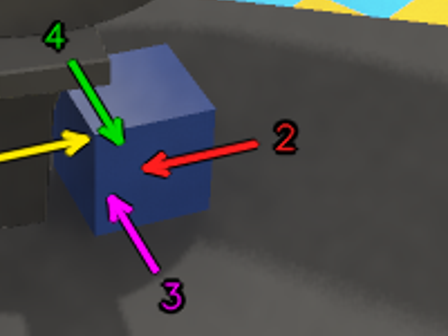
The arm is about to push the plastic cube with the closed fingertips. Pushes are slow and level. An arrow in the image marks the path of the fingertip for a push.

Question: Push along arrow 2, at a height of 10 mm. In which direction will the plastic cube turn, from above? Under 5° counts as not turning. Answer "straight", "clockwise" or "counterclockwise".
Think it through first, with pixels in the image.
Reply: The push goes from [254, 144] to [146, 168].
In the image, it goes mostly left.
The center of mass is at [131, 138]. Projected to the push's height, it's at [130, 155].
The push's line passes below the center of mass.
Pushing left, below the center of mass, turns it clockwise.
Answer: clockwise
